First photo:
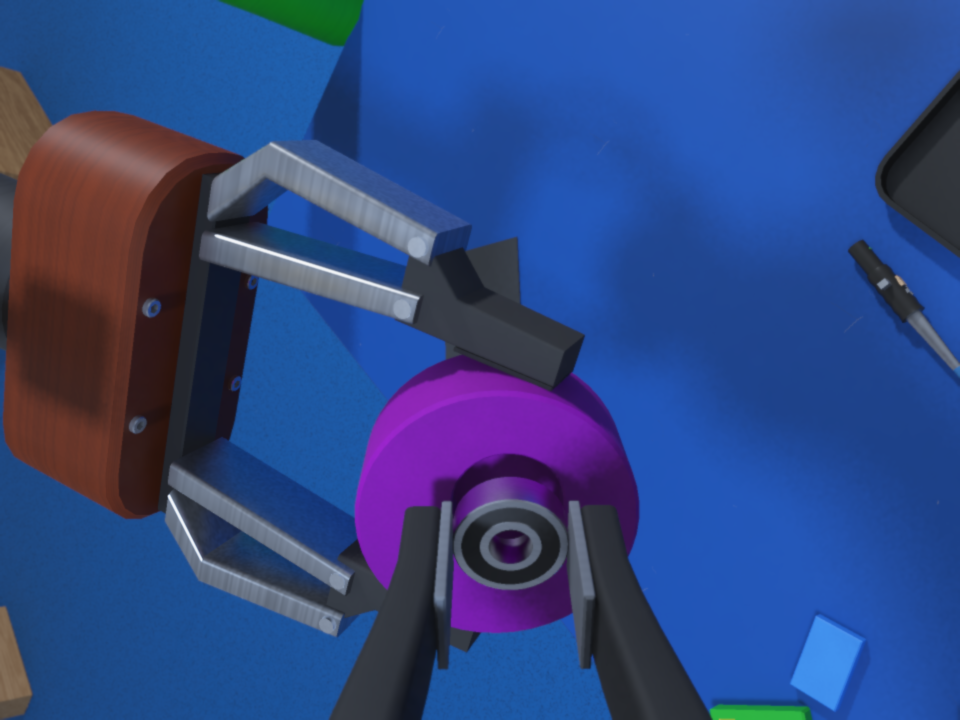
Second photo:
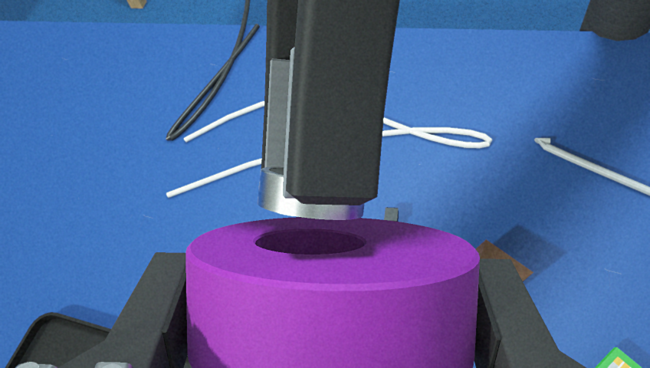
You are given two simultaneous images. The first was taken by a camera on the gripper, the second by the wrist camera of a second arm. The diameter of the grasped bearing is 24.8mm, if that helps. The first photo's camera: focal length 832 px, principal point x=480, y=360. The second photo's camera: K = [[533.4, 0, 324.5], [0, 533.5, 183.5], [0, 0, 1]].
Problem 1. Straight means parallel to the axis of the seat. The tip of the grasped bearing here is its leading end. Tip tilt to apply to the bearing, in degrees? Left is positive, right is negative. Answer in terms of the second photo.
-6°
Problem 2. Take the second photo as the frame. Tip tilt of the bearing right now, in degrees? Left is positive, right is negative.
+6°
